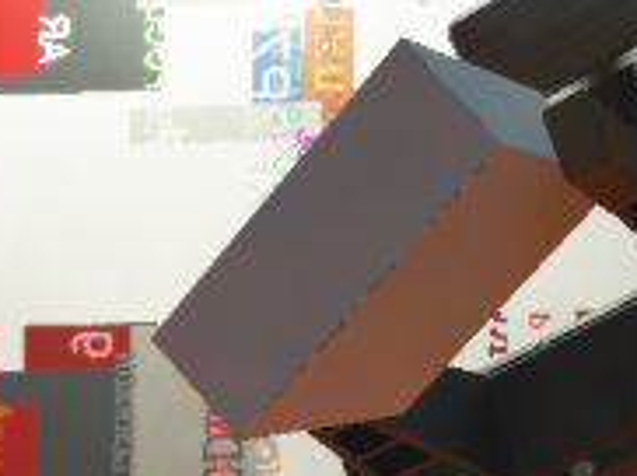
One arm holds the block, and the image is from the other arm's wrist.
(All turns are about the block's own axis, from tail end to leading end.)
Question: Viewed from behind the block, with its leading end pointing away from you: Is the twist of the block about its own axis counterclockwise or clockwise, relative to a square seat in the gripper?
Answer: Clockwise
